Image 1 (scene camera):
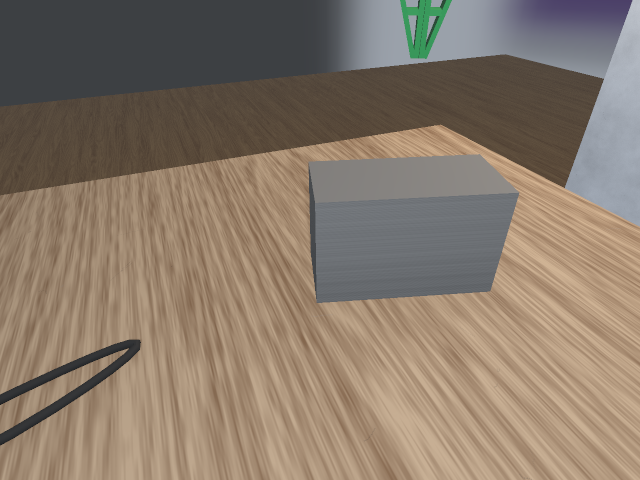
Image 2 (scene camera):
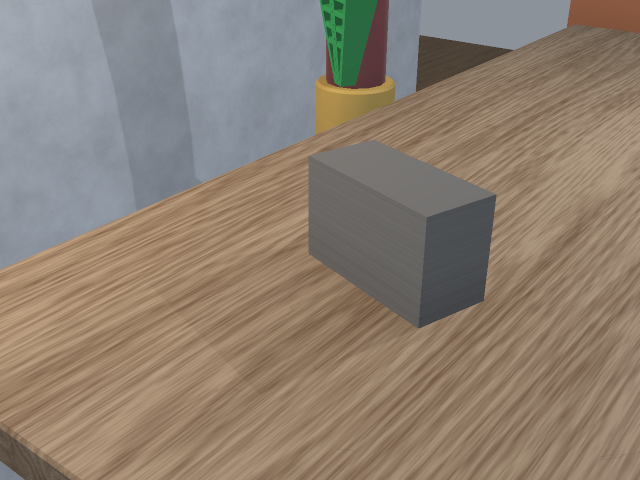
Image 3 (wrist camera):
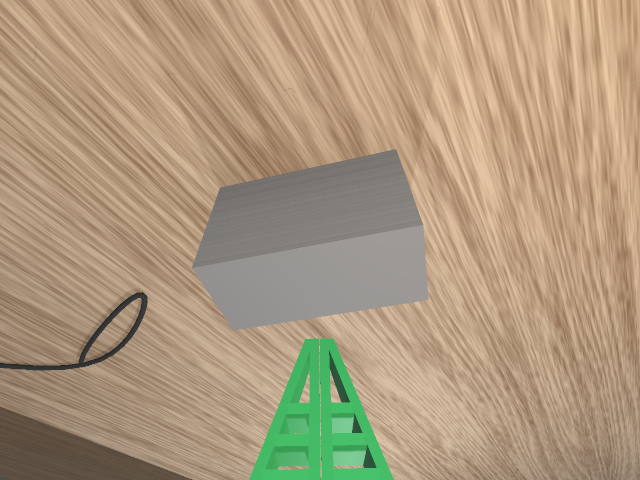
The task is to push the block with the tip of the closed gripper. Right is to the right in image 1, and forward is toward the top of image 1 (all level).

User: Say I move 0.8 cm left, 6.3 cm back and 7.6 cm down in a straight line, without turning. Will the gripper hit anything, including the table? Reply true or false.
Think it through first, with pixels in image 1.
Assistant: Path of the gripper's tip: (418, 57) to (409, 222)
Height above the table: 13.3 cm to 5.7 cm
After 8.0 cm, a finger hits the block at (420, 193).
Answer: true
